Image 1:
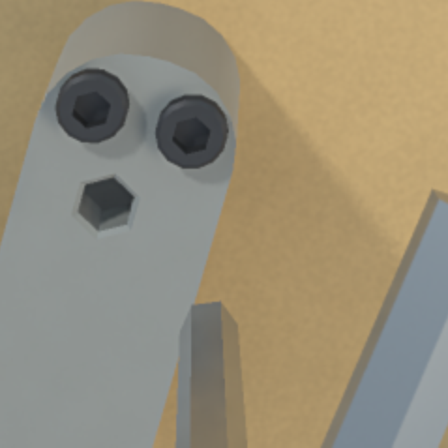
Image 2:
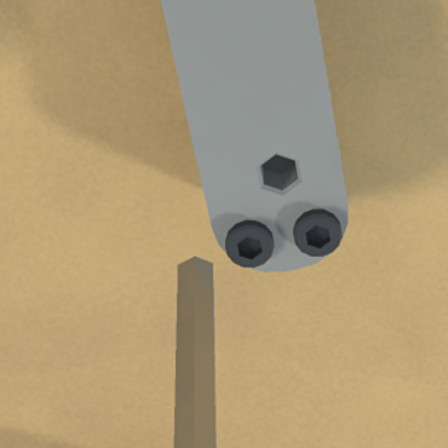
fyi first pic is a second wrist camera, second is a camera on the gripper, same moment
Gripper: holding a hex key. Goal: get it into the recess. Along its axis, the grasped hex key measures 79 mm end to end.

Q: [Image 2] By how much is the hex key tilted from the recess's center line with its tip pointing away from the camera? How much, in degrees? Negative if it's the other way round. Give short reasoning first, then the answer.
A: If it were straight, the hex key would be seen about 30° from end-on
It's seen about 40° from end-on
Its tail end leans 40 - 30 = 10° away from the camera, so its tip points toward the camera
Answer: -10
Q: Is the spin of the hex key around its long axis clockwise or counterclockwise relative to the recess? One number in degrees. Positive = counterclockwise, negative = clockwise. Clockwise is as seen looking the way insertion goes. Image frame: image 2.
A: -9
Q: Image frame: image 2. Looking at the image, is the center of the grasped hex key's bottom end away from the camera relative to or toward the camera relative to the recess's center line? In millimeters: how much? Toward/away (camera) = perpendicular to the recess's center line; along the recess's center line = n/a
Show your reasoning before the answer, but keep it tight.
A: Image 2: tip at [195, 270], recess at [279, 173]
Image 1: tip at [208, 327], recess at [105, 206]
Let g be the gap along the axis, d the offset away from image 2's camera, and s the offset to the right in image 2
s ≈ -10.0 mm
In image 2 it looks 10.8 mm out along the axis: 0.42 g + 0.9 d + 0.07 s = 10.8
In image 1 it looks 7.6 mm out along the axis: 0.37 g - 0.9 d - 0.23 s = 7.6
Solving: g = 21.3 mm, d = 2.9 mm
Answer: Away, 2.9 mm
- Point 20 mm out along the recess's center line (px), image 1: [83, 298]
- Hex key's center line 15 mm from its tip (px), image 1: [209, 381]
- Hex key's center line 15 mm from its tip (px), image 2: [195, 359]
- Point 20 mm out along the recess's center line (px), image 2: [282, 246]
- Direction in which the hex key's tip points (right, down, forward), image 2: [-0.08, -0.58, 0.81]
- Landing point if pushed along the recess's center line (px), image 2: [202, 191]
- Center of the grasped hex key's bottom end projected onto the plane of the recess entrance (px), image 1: [217, 227]
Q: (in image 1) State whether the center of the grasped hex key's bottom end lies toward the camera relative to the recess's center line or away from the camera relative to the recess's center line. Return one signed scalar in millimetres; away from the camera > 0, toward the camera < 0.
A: 0.5
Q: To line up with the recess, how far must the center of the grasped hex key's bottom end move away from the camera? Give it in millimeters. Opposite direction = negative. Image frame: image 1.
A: -0.5
